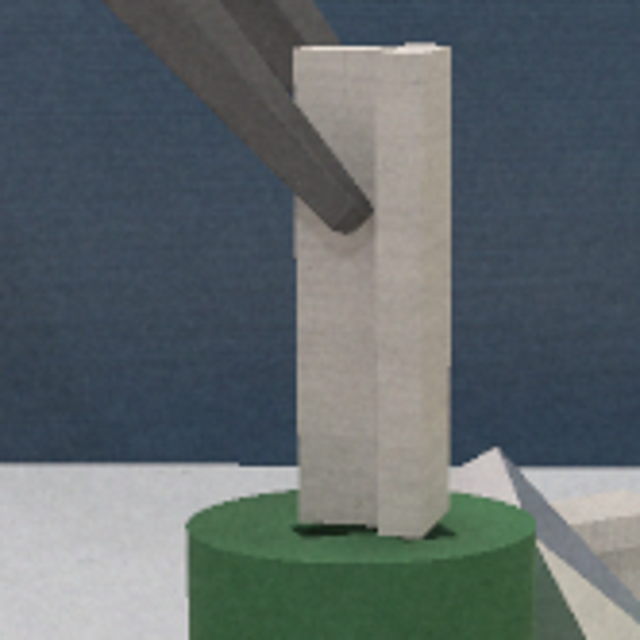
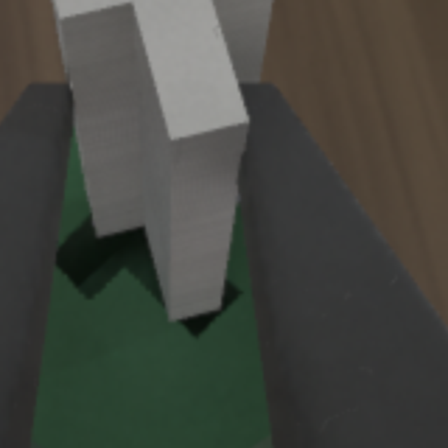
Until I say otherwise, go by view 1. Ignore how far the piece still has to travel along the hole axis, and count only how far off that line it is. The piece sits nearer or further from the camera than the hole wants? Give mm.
Nearer, 3 mm.
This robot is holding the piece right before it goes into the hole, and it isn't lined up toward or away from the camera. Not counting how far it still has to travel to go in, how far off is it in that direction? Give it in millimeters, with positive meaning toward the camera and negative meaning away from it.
+3 mm
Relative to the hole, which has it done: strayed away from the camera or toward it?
toward
